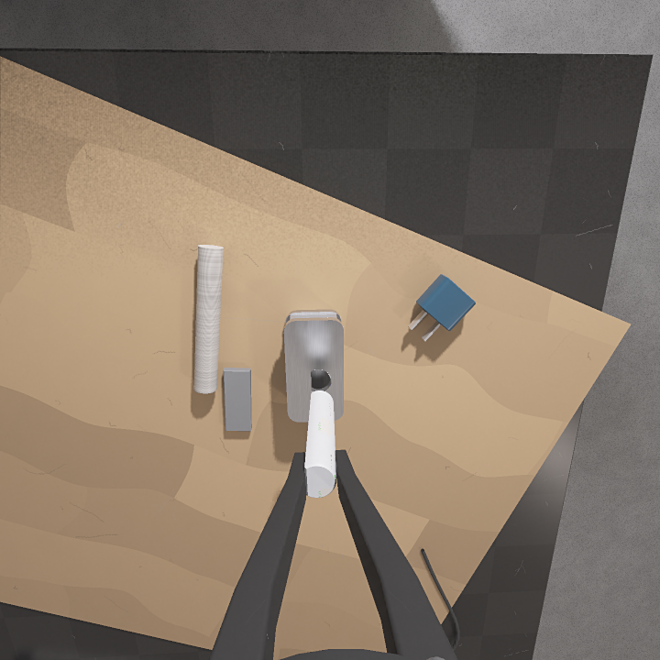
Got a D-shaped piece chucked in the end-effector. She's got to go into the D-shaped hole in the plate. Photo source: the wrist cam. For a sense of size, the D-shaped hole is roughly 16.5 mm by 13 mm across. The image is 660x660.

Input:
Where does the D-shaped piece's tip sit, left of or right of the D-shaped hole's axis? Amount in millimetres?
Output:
0.0 mm
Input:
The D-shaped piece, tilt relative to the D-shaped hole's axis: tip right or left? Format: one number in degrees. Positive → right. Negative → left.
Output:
2
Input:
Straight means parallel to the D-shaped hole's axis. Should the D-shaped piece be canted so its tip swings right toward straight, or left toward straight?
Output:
Left
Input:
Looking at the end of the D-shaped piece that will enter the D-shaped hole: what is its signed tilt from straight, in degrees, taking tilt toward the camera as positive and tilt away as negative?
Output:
-3°
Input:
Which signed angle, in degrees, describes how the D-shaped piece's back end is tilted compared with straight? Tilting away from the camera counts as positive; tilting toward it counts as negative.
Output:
-3°
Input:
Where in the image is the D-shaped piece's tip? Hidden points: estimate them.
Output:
(319, 403)
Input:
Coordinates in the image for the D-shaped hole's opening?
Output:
(318, 381)
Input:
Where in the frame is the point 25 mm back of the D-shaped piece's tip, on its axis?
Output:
(318, 423)
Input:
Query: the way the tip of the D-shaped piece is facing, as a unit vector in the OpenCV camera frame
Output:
[-0.01, -0.26, 0.97]
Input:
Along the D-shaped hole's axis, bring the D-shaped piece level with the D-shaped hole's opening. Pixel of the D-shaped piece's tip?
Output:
(318, 381)
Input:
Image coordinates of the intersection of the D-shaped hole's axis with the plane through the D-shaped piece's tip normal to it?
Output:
(319, 403)
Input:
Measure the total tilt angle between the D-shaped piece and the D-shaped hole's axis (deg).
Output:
4
